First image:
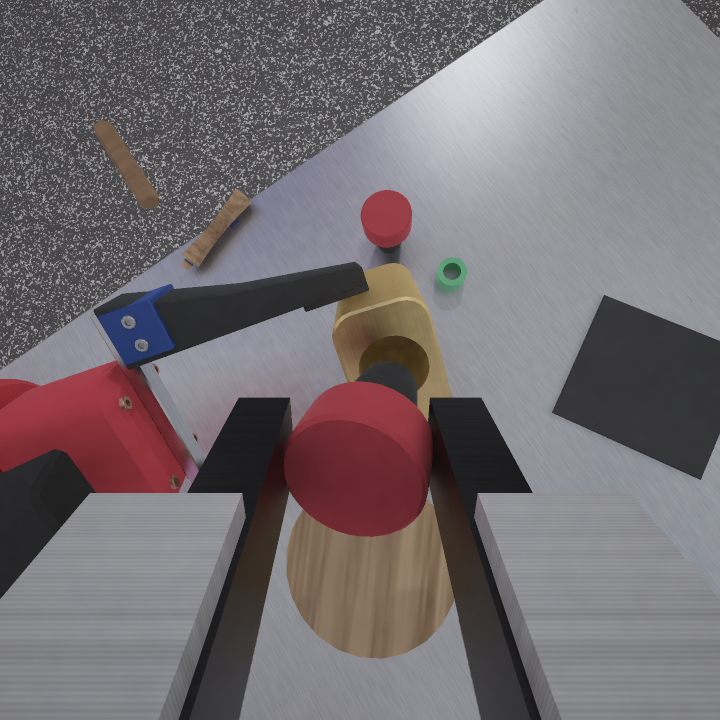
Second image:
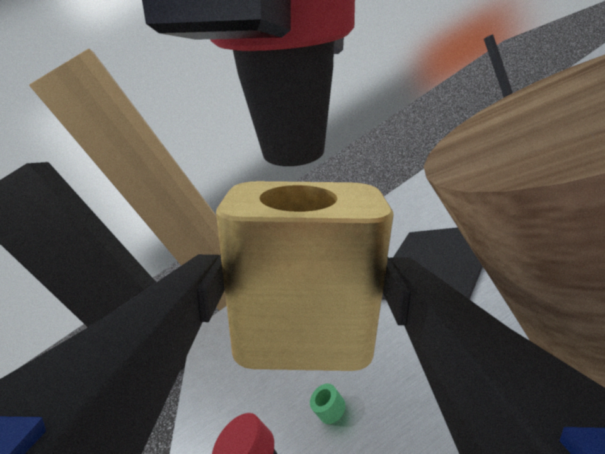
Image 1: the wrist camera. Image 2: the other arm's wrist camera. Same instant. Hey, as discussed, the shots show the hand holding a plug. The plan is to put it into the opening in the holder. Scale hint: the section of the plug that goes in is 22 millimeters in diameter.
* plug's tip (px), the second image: [293, 151]
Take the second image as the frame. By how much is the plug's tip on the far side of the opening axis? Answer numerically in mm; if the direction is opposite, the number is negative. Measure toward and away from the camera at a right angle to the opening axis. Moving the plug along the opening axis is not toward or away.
-2
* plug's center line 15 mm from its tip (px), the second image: [288, 93]
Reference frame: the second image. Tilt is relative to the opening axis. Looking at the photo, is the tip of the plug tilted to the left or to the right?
To the right.
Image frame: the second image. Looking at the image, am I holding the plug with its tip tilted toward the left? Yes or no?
No
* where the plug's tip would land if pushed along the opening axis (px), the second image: [293, 199]
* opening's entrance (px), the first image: [393, 368]
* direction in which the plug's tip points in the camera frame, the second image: [0.07, 0.78, 0.62]
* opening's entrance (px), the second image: [298, 197]
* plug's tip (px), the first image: [388, 386]
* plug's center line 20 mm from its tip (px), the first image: [374, 423]
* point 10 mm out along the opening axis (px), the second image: [298, 163]
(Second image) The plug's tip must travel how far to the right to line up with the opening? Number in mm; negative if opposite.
+1
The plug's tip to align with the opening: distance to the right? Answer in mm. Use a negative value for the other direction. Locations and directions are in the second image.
+1
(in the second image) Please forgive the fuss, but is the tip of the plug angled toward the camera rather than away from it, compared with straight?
No
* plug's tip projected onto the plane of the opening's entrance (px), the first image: [386, 366]
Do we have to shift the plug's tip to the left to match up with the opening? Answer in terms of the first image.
no
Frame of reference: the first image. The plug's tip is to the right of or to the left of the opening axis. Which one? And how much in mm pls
left, 2 mm
